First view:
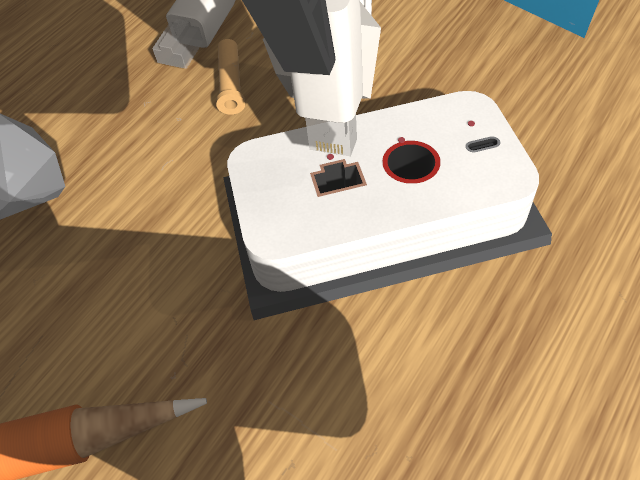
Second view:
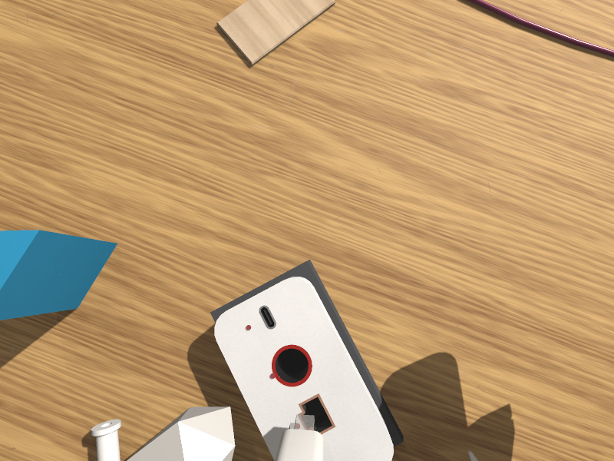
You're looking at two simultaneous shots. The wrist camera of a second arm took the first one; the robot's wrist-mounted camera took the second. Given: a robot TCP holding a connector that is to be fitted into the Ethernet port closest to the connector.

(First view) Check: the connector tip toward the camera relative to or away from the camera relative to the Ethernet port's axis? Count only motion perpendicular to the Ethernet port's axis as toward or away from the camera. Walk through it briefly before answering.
The first view: leading end at [333, 145], Ethernet port at [338, 179]
The second view: leading end at [304, 430], Ethernet port at [317, 415]
Let g be the gap along the axis, d the offset away from the first view's camera, and s the offset to the right in the first view
s ≈ -0.6 mm
In the first view it looks 9.3 mm out along the axis: 0.66 g + 0.76 d = 9.3
In the second view it looks -4.3 mm across the axis (right is positive): -0.95 d - 0.32 s = -4.3
Solving: g = 8.6 mm, d = 4.7 mm
Final answer: away
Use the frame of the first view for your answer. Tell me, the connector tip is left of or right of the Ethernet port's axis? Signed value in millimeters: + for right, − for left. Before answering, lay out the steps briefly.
Leading end at [333, 145], Ethernet port at [338, 179]
Gap along the axis ≈ 8.7 mm
Pushed straight in, it lands at [335, 166]
Its miss has a component of 2.1 px left
Scale that way ≈ 3.54 px/mm
Offset = 2.1 / 3.54 = 0.6 mm
Final answer: -0.6
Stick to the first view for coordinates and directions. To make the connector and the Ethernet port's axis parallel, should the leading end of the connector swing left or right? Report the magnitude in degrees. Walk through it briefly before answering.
Leading end at [333, 145]
20 mm back along its center line: [328, 87]
If it were straight, that would be at [328, 88]
The difference has a component of 0.4 px left
At about 4.06 px/mm, that's 0.4 / 4.06 = 0.1 mm
Its tail end leans asin(0.1 / 20) = 0° that way
Final answer: 0°
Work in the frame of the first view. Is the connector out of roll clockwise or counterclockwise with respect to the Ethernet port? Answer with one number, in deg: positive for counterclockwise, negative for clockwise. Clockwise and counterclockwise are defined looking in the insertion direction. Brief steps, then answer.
Across its leading end, its midline runs from [313, 142] to [353, 148]
Matched to the Ethernet port, that would run from [312, 150] to [353, 140]
So it's rolled about 31° clockwise
Final answer: -31
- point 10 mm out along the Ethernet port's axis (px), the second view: [316, 427]
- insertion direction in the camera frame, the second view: [0.04, 0.09, 0.99]
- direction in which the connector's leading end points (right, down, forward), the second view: [0.06, 0.08, 0.99]
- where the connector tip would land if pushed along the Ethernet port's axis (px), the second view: [305, 420]
